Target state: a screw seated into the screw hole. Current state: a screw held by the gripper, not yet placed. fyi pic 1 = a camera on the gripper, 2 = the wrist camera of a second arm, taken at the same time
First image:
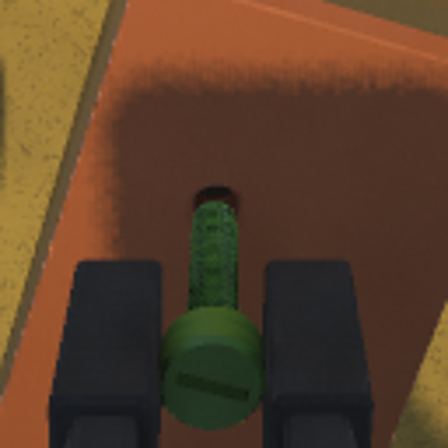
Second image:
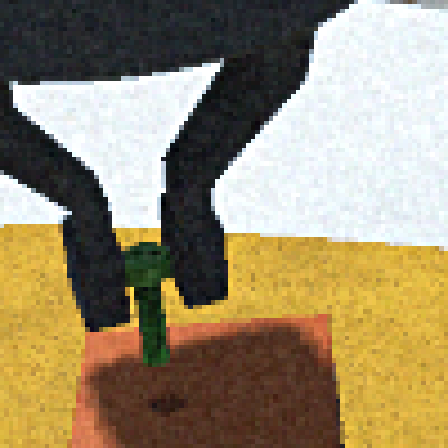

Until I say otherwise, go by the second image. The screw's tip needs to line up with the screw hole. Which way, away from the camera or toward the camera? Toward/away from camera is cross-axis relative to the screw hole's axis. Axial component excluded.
Toward
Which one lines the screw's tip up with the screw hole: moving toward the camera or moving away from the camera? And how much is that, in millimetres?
3.7 mm toward
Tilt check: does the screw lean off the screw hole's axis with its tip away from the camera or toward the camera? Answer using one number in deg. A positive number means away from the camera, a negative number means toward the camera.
0.0
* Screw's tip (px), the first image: [214, 220]
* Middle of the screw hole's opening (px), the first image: [216, 211]
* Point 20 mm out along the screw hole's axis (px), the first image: [214, 343]
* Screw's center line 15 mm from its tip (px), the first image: [213, 323]
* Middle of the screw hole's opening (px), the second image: [167, 401]
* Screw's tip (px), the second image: [157, 359]
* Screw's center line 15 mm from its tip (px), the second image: [147, 289]
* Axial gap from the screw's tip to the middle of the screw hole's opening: 7.0 mm
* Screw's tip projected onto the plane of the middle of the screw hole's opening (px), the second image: [161, 390]
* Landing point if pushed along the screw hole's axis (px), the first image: [215, 181]
